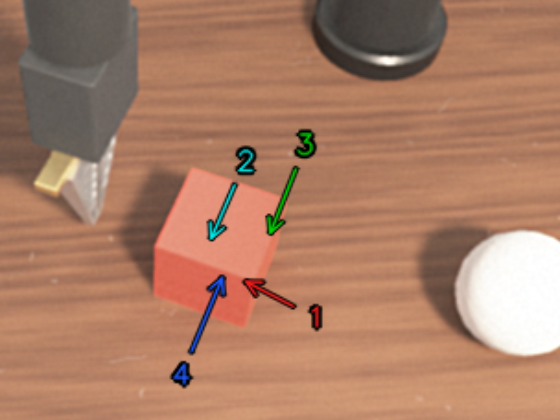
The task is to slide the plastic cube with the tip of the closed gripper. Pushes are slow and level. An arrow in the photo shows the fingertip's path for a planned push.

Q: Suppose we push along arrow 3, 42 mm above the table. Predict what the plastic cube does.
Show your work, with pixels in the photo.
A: The push goes from (295, 168) to (270, 232).
In the photo, it goes mostly down.
The center of mass is at (218, 248). Projected to the push's height, it's at (220, 234).
The push's line passes right of the center of mass.
Pushing down, right of the center of mass, turns it clockwise.
Answer: It slides, and turns clockwise by about 25° (seen from above).
